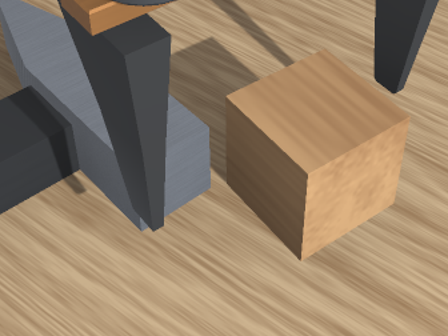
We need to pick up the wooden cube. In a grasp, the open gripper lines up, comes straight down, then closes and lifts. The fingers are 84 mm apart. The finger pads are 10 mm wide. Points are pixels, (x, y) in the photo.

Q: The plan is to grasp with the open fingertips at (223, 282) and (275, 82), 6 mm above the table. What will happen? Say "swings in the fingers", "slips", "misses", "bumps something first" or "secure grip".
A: slips
